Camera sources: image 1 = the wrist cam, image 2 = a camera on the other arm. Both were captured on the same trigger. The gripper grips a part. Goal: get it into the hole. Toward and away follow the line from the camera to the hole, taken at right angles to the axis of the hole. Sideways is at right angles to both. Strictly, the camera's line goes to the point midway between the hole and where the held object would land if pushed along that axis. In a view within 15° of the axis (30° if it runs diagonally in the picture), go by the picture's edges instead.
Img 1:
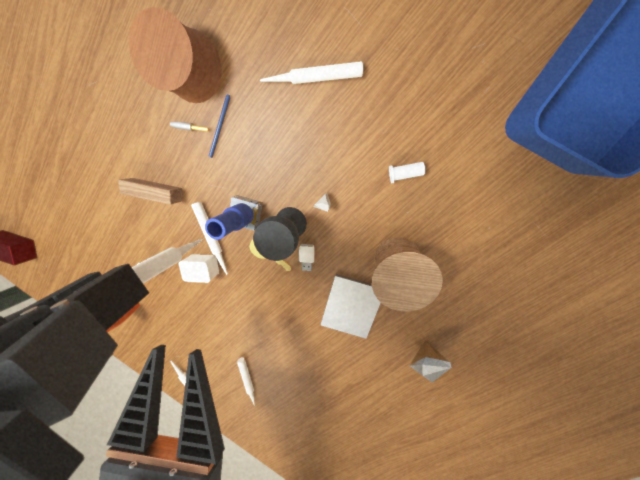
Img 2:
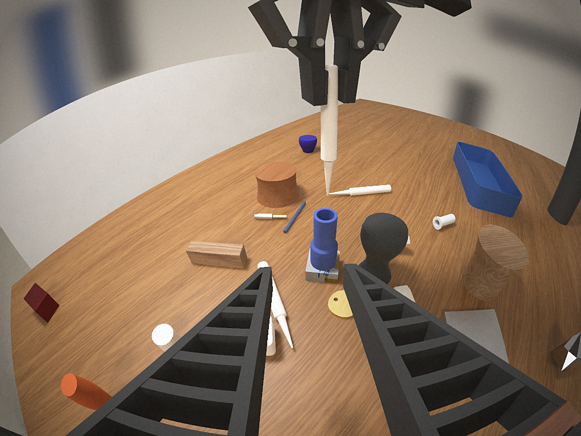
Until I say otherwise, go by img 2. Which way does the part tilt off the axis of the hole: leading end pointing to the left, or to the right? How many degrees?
0°
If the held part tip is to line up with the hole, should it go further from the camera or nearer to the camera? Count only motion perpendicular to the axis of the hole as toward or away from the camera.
Further
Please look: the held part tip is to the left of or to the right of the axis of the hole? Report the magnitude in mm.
Right, 1 mm
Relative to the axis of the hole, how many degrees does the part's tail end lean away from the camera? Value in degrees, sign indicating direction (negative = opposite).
0
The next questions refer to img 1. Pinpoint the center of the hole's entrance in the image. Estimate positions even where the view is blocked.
(214, 229)
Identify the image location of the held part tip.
(201, 239)
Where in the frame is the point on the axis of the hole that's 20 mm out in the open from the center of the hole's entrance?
(200, 236)
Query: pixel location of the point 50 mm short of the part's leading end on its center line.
(152, 267)
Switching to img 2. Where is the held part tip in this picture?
(327, 195)
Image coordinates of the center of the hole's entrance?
(325, 214)
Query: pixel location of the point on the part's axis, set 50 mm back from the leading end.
(329, 131)
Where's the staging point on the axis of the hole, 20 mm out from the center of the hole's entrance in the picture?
(326, 194)
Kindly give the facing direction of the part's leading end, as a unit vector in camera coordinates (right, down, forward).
[0.06, 0.78, 0.62]
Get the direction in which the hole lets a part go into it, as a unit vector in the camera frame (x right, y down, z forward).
[0.06, 0.78, 0.62]
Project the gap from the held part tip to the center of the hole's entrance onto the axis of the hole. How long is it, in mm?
20 mm
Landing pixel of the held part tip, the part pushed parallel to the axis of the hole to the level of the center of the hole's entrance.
(326, 216)
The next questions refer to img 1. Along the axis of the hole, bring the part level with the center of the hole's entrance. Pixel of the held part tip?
(215, 231)
